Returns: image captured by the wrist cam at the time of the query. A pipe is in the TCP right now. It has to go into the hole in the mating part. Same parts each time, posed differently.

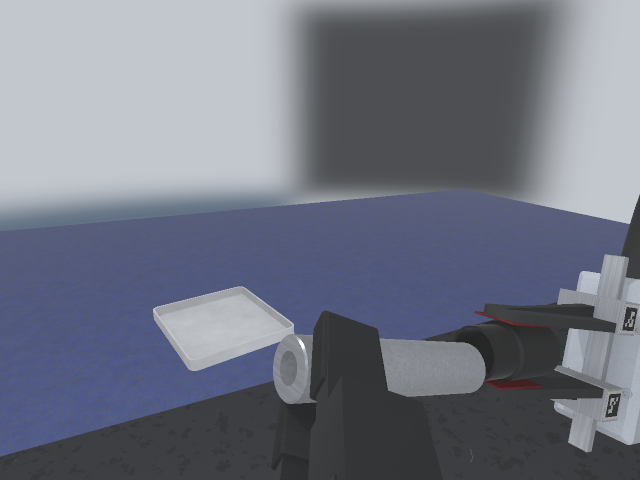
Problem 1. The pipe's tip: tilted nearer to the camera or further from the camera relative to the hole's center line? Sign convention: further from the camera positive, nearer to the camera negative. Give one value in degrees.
+5

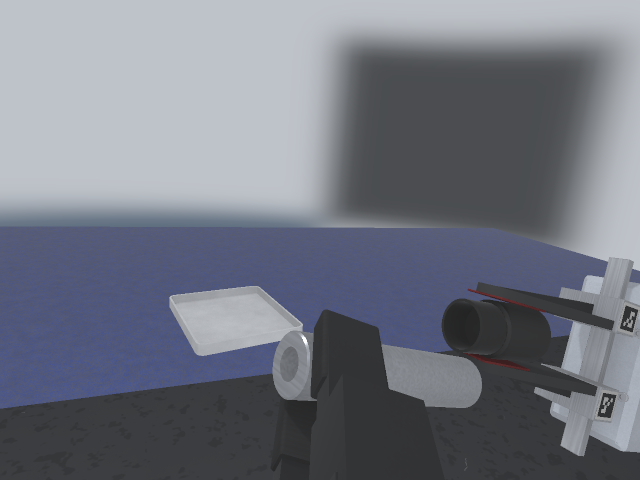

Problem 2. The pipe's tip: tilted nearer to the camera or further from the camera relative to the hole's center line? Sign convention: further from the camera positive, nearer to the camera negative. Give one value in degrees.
+8

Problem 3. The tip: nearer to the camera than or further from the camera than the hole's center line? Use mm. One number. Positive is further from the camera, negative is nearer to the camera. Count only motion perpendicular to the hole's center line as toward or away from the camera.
-1.2

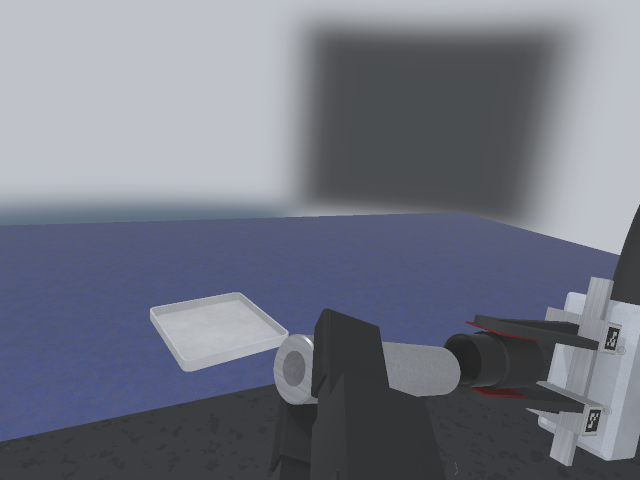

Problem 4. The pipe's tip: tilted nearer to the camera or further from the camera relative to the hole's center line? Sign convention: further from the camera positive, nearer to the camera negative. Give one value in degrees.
+14

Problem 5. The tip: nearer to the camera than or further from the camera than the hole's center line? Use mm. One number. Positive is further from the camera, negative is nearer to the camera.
+3.5

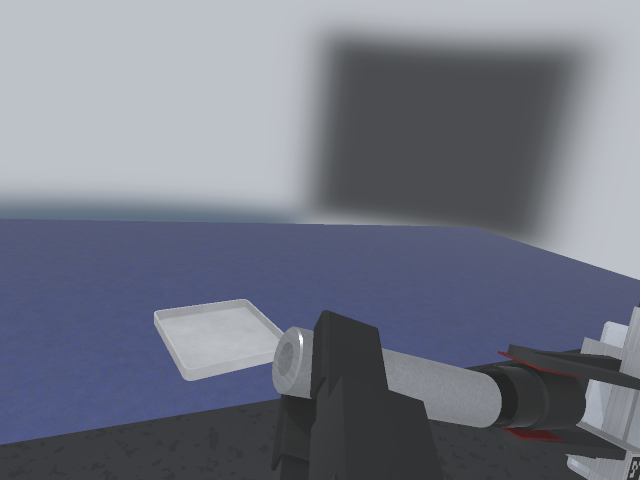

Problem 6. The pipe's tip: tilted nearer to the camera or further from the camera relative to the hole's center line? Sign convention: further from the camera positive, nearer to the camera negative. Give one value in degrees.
-2

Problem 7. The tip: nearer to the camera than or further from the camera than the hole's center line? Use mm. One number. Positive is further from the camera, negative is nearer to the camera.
+1.4

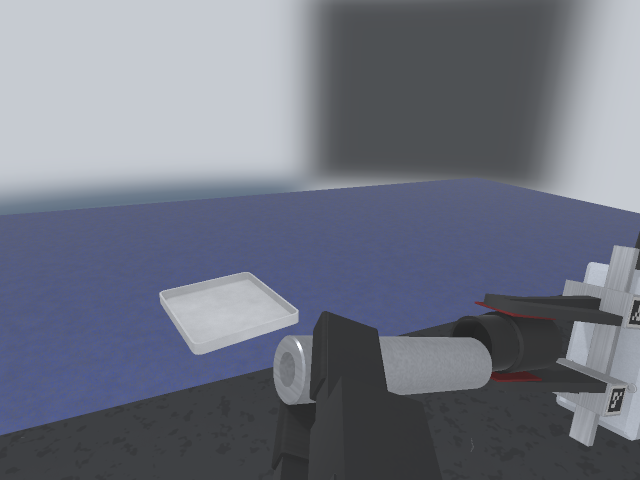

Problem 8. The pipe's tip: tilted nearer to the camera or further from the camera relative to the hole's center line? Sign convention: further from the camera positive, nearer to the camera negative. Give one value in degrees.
+4

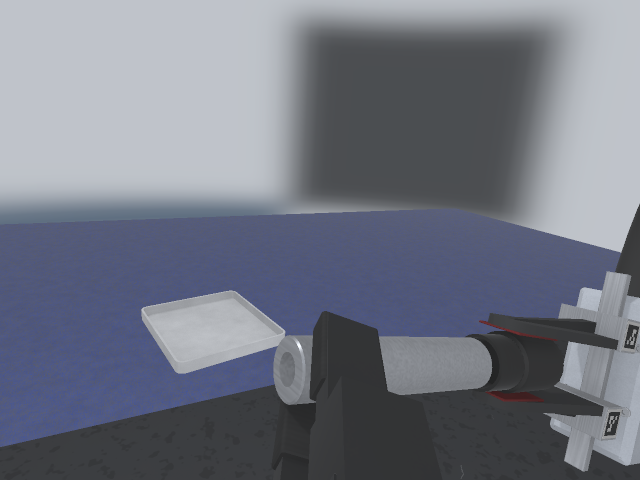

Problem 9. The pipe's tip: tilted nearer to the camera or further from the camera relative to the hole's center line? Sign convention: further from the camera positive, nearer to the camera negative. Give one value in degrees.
0

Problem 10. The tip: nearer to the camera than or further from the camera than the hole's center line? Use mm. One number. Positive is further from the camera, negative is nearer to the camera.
0.0

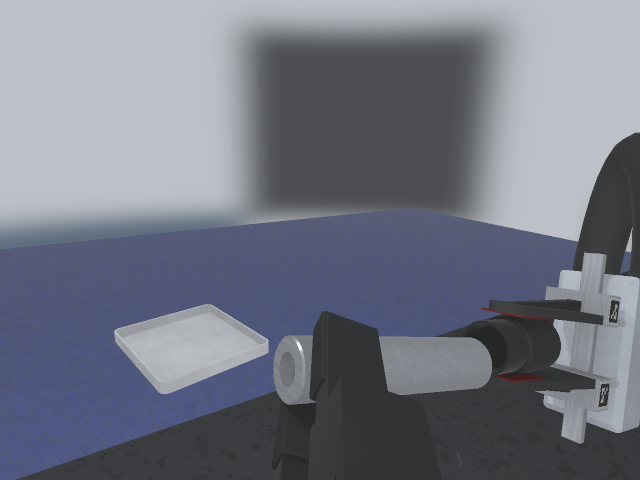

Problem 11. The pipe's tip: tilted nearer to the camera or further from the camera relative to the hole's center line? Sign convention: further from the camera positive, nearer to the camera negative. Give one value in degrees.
-4

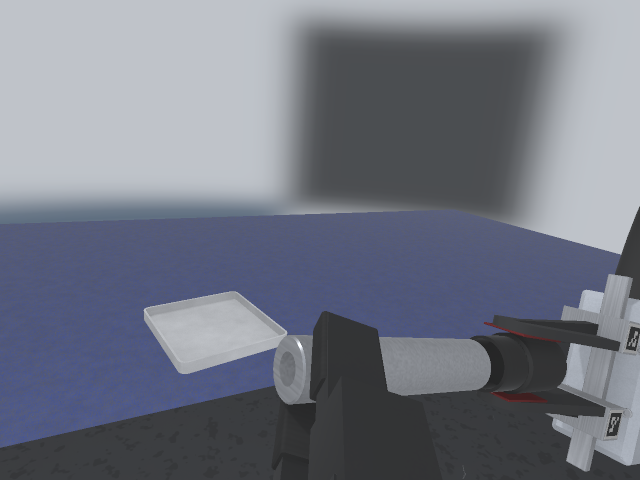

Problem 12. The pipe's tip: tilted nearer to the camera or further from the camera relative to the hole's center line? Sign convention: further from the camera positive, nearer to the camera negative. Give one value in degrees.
0

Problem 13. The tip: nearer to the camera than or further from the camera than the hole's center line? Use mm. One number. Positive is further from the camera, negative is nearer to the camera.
-0.1
